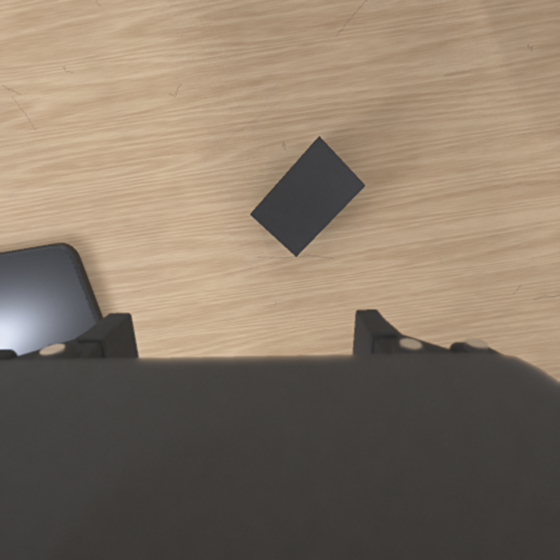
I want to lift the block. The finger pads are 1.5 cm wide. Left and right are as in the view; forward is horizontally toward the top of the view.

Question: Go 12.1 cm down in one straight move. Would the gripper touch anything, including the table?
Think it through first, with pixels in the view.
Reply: Path of the gripper's tip: (245, 336) to (261, 251)
Height above the table: 11.1 cm to -1.1 cm
After 11.1 cm, a finger hits the table at (321, 266).
Answer: Yes.
